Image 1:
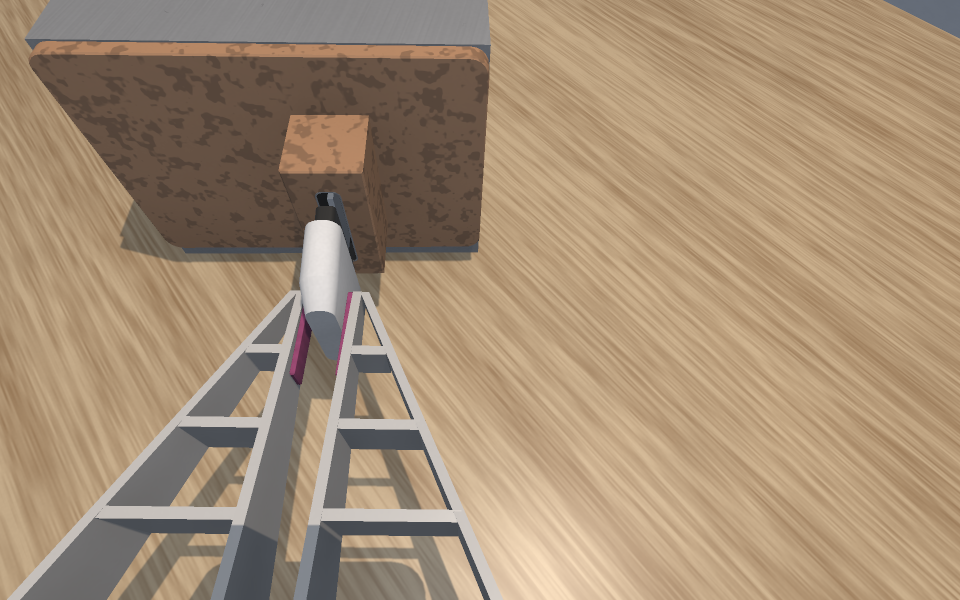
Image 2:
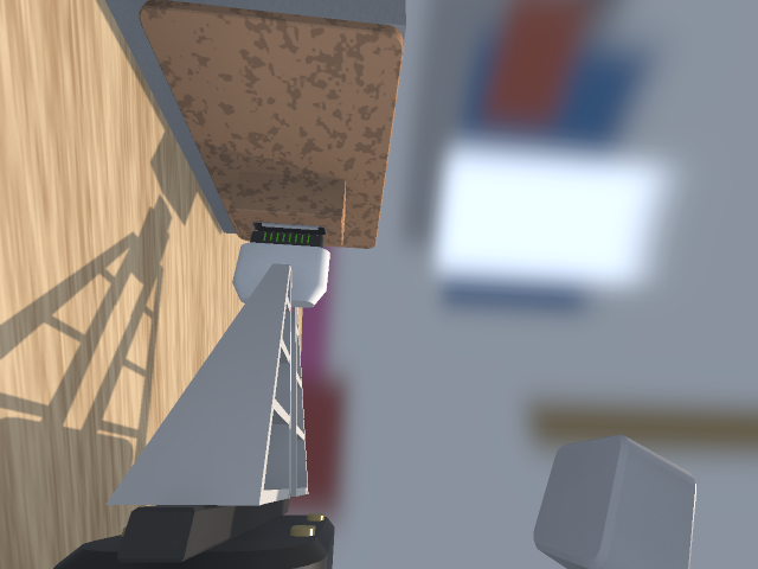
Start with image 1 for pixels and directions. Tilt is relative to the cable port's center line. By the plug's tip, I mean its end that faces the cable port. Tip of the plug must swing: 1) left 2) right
2
